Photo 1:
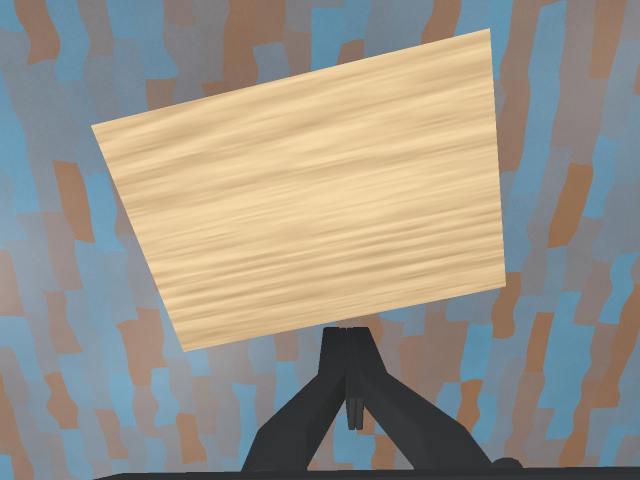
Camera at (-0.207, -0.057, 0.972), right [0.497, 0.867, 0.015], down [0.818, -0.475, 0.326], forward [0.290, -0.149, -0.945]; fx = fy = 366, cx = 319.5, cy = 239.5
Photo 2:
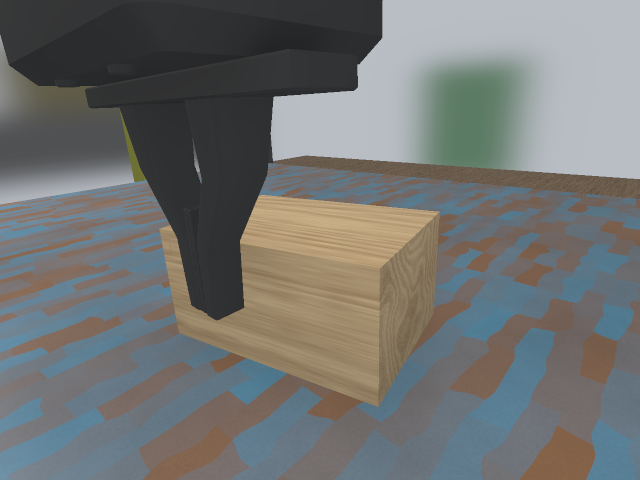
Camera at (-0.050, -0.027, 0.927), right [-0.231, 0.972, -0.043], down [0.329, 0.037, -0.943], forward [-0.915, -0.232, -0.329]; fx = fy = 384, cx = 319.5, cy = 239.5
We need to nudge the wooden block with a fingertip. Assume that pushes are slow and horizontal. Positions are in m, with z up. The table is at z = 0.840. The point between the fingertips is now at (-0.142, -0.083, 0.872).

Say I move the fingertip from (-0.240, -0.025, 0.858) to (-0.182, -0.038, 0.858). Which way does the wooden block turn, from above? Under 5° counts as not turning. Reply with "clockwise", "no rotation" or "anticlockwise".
clockwise
